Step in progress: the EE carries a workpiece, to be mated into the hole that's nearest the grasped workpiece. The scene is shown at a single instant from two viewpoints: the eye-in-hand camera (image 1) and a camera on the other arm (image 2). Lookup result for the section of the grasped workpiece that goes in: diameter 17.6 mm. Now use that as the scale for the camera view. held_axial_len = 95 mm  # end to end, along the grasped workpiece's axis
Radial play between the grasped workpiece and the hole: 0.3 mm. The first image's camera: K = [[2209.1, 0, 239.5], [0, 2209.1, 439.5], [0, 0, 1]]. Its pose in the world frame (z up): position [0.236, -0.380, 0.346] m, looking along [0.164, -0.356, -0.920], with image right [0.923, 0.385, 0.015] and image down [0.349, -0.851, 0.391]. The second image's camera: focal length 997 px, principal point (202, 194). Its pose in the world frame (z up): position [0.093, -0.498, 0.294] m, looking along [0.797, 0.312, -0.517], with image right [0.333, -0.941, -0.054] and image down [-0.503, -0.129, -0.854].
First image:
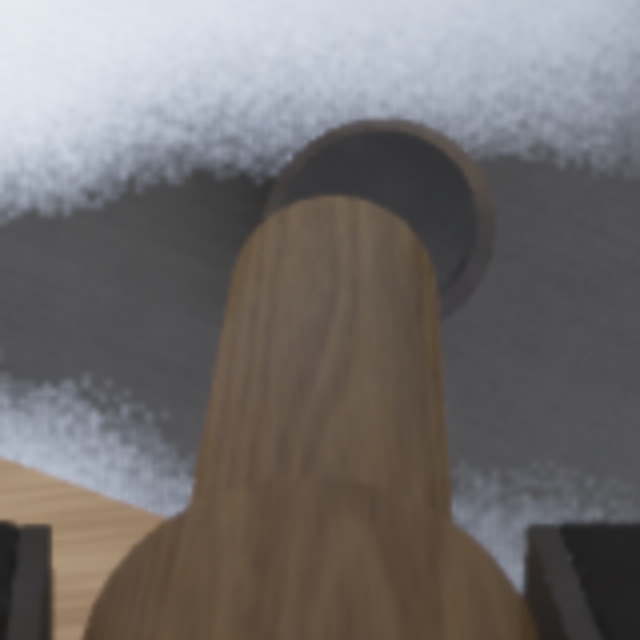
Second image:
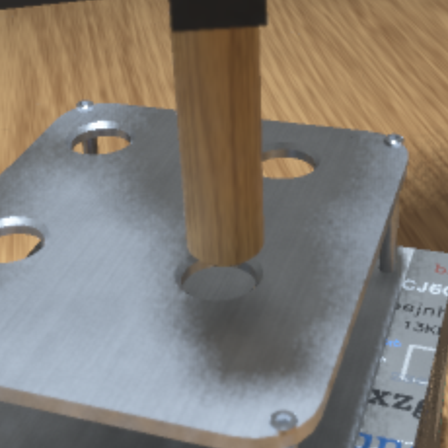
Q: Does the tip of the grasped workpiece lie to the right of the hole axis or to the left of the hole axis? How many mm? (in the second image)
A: 2 mm right

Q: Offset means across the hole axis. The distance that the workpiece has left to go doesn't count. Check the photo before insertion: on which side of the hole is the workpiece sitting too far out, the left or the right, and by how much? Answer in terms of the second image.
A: The right, 2 mm

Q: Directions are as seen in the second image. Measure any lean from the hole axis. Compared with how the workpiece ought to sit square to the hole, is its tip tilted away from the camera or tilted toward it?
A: Away from the camera

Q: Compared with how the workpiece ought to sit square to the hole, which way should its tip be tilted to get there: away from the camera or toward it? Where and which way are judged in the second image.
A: Toward it

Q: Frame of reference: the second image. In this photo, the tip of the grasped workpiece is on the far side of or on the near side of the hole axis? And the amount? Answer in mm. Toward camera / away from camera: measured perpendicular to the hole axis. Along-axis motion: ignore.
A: 5 mm to the near side
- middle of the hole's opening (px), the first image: (379, 231)
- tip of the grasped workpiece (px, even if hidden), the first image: (334, 287)
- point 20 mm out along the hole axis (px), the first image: (397, 305)
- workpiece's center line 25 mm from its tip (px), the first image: (327, 394)
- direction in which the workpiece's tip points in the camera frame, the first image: [0.06, -0.39, 0.92]
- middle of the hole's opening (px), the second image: (218, 273)
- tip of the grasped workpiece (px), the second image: (225, 247)
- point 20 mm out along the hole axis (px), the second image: (214, 202)
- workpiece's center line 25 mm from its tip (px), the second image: (221, 156)
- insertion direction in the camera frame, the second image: [0.05, 0.85, 0.52]
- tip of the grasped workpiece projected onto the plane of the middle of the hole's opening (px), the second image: (227, 284)
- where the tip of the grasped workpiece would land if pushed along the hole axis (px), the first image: (328, 249)

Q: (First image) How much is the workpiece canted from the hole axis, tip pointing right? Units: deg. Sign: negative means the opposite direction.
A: +4.1
